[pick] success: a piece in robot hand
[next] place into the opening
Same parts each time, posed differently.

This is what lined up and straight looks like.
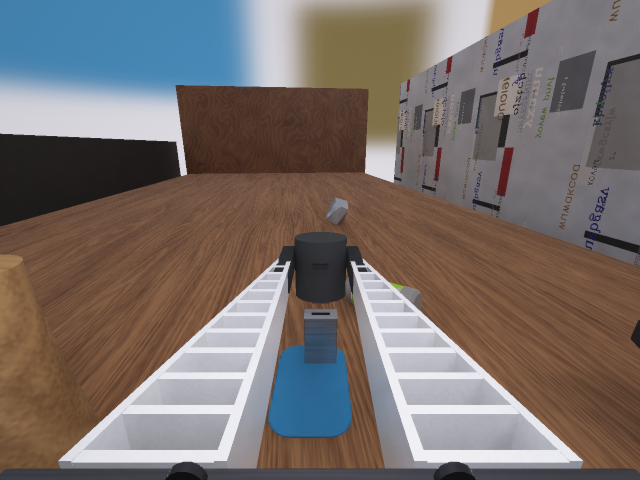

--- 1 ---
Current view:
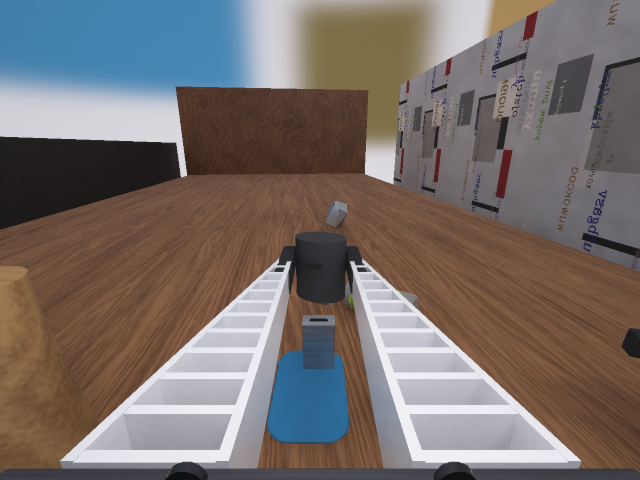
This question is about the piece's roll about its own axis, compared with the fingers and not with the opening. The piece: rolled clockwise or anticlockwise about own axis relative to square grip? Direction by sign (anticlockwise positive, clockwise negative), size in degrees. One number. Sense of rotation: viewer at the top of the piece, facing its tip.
-18
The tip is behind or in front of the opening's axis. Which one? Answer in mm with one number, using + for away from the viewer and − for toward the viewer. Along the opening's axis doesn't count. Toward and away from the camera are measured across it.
-1.3
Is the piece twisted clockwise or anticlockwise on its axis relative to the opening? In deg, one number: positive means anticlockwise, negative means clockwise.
-18

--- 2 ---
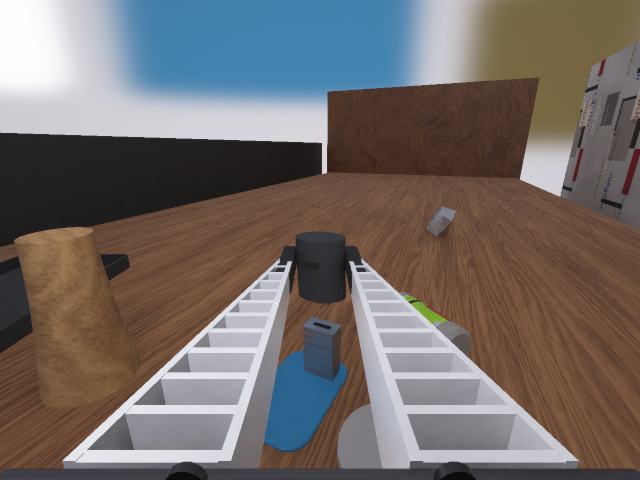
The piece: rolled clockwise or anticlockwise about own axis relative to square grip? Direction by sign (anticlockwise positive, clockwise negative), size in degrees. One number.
-27
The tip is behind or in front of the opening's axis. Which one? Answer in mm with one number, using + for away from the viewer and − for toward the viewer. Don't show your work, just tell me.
+5.7
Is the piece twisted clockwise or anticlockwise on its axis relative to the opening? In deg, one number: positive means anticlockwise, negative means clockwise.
+1

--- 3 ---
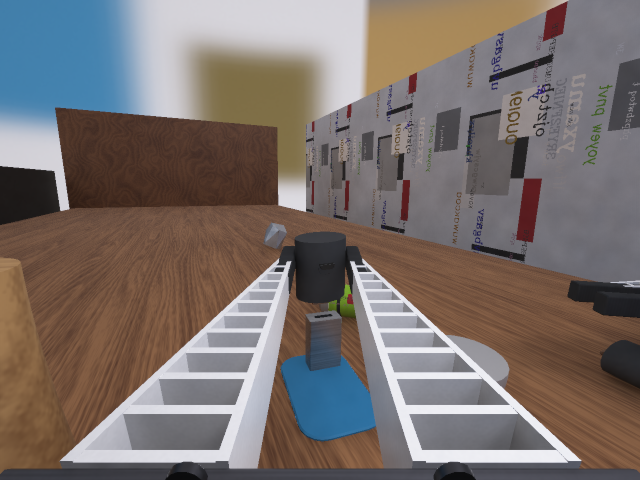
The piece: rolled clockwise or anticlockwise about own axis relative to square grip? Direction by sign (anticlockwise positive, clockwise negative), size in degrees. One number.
+17
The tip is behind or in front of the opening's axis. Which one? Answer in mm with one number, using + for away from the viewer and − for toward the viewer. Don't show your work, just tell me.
-0.5
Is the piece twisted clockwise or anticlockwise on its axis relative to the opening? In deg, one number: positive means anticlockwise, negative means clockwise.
-1

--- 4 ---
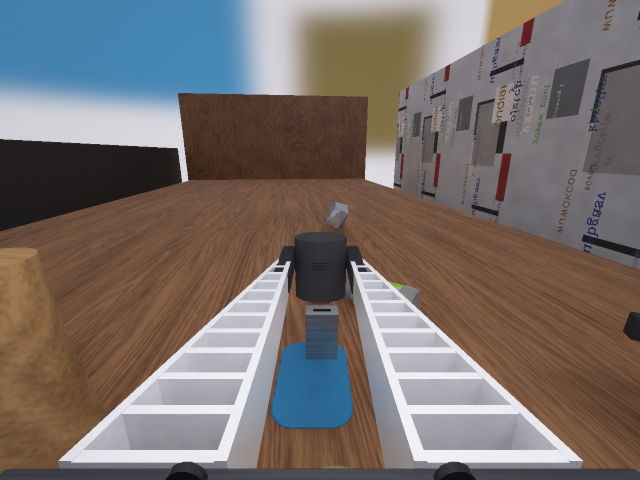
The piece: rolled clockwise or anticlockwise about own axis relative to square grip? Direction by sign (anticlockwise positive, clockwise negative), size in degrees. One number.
0
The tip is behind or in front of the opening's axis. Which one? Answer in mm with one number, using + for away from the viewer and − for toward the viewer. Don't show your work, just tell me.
-4.7
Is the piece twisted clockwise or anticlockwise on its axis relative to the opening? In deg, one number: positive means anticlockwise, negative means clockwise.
0

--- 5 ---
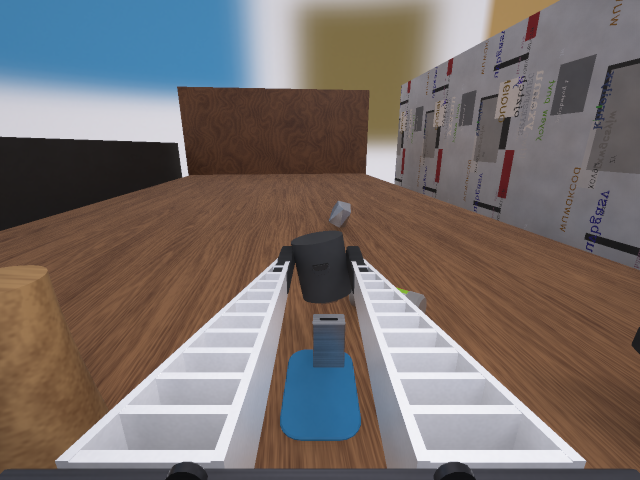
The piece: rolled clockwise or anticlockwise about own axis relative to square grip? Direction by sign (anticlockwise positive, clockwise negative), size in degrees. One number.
0
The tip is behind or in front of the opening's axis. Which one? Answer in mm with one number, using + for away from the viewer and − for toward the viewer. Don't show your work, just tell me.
-2.4
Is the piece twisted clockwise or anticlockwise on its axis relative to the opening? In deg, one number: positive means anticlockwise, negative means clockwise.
0

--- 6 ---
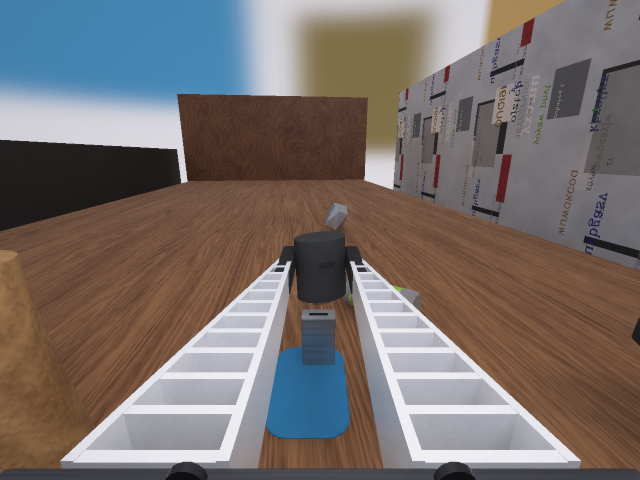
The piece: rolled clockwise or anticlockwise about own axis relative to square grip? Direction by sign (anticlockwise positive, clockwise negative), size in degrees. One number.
+19
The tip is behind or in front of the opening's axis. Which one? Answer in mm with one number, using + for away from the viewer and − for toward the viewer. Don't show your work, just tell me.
+0.6
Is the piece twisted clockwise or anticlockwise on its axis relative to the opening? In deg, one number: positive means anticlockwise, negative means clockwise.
+19

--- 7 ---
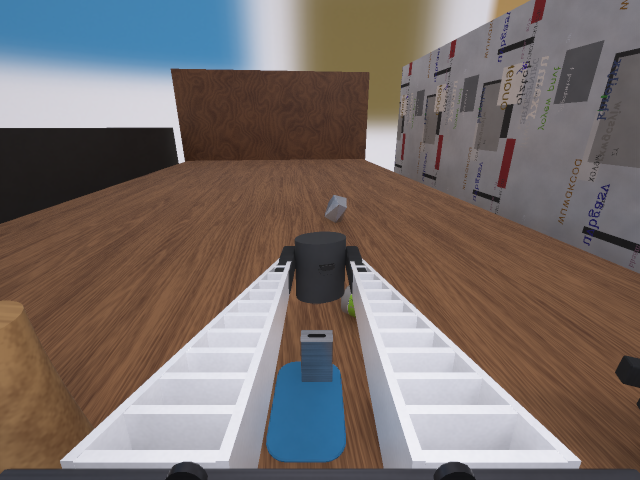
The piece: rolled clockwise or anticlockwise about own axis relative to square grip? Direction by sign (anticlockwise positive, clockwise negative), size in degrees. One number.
+18
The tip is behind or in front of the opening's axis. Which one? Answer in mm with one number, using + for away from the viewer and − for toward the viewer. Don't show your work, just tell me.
+1.9
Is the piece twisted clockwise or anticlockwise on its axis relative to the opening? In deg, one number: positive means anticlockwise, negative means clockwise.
+18
